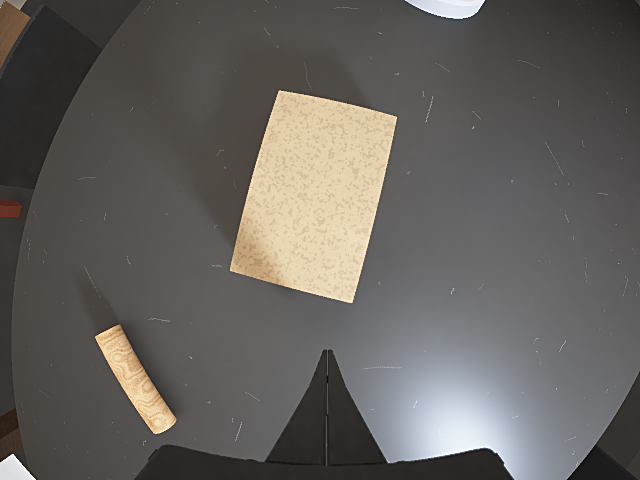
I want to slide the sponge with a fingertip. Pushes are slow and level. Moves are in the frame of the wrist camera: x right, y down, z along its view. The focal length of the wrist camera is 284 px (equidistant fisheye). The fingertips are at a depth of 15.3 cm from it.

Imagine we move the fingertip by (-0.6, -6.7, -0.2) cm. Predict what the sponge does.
It slides along with almost no turn.
